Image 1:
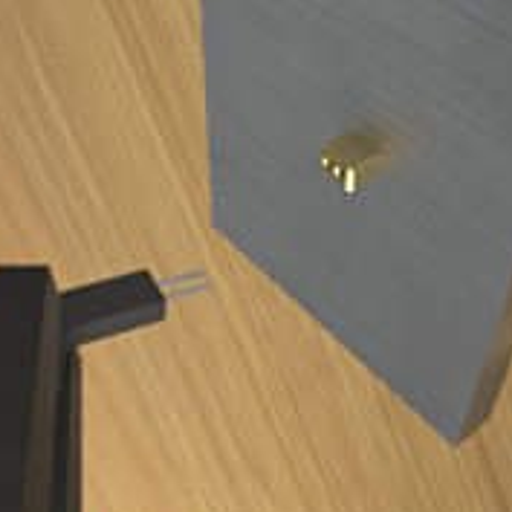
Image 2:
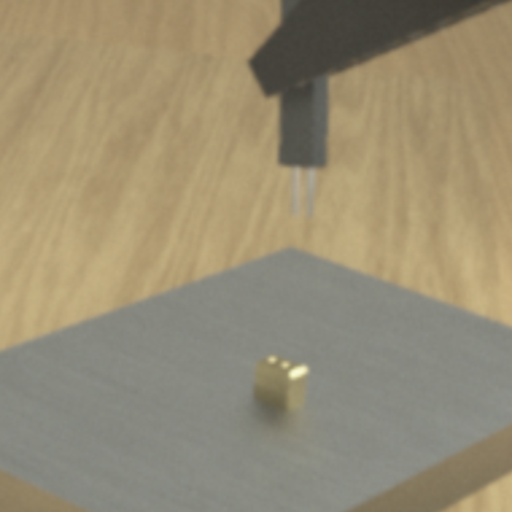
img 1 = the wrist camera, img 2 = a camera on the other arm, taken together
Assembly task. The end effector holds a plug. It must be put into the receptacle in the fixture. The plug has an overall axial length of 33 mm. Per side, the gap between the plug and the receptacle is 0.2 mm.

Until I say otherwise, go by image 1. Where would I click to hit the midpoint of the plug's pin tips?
(207, 279)
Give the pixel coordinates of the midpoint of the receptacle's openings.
(333, 169)
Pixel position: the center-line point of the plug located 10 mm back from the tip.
(133, 300)
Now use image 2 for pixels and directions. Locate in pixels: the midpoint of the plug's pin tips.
(301, 215)
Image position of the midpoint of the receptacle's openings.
(281, 363)
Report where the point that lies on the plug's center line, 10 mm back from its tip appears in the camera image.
(303, 144)
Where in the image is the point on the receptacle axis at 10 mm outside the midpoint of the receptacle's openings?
(287, 301)
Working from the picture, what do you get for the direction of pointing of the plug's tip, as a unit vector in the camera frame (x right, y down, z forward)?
[-0.02, 0.98, 0.21]
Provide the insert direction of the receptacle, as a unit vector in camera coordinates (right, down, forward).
[-0.10, 0.91, 0.41]
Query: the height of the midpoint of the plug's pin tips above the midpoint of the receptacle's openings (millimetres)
25.1 mm
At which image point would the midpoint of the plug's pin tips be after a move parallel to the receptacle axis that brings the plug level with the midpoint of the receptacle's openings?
(287, 376)
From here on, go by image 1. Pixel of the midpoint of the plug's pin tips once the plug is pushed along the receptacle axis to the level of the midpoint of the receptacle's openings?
(348, 196)
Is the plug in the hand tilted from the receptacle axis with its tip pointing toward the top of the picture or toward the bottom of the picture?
down
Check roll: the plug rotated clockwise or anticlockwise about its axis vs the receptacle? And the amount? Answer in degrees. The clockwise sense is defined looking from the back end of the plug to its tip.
Hard to tell from this view: somewhere between 7 degrees clockwise and 23 degrees anticlockwise. A closer look or another angle would help.
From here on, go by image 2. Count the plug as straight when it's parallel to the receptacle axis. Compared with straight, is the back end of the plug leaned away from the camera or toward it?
Away from the camera
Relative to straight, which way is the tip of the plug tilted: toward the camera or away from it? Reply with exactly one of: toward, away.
toward
